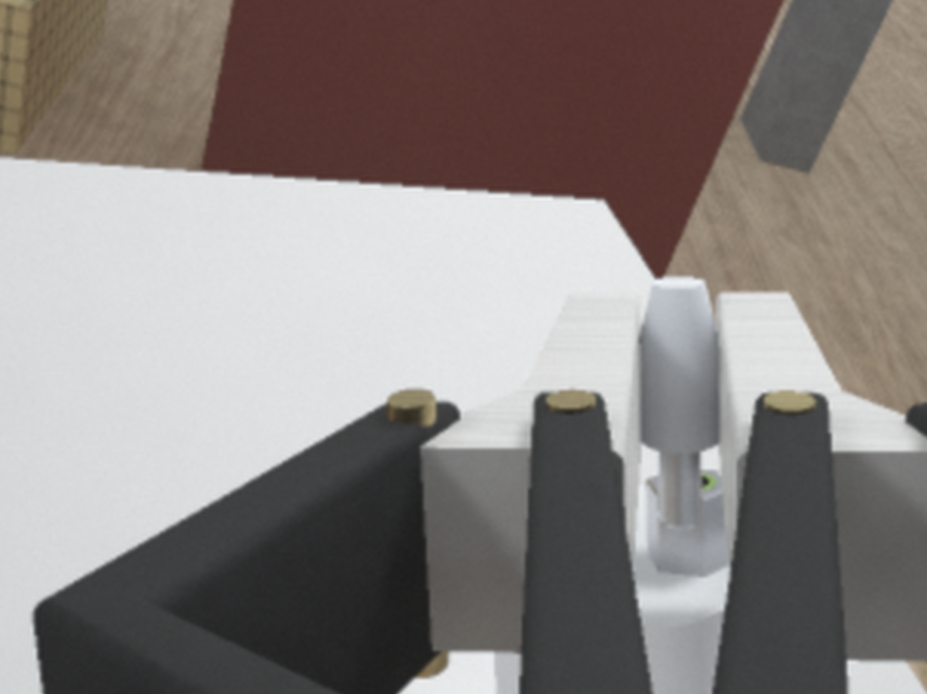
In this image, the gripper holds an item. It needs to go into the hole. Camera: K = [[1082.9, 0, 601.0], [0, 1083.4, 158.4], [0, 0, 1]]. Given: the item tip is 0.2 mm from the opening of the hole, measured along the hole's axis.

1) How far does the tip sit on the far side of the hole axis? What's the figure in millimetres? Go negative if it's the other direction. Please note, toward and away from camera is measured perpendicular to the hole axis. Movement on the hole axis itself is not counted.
-14.9
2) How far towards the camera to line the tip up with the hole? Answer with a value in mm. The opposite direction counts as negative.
-14.9
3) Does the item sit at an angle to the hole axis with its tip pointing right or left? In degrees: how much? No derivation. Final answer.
left, 1°
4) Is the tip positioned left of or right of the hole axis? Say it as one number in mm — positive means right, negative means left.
-1.3
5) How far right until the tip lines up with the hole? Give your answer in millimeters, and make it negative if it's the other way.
1.3
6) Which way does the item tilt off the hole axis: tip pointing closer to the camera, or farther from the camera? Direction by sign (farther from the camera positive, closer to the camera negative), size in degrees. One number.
0
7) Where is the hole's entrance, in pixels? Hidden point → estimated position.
(689, 481)
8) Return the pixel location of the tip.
(680, 523)
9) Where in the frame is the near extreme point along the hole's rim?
(689, 489)
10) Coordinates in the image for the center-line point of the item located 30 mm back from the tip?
(678, 292)
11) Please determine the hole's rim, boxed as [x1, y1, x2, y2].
[668, 474, 710, 489]
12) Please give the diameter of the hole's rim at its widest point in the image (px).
42 px
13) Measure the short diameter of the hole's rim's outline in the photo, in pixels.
15 px
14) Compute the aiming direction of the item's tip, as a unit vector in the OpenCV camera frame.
[0.02, 1.00, 0.08]
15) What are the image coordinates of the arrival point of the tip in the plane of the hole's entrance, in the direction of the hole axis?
(680, 525)
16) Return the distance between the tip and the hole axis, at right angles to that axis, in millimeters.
15.0 mm
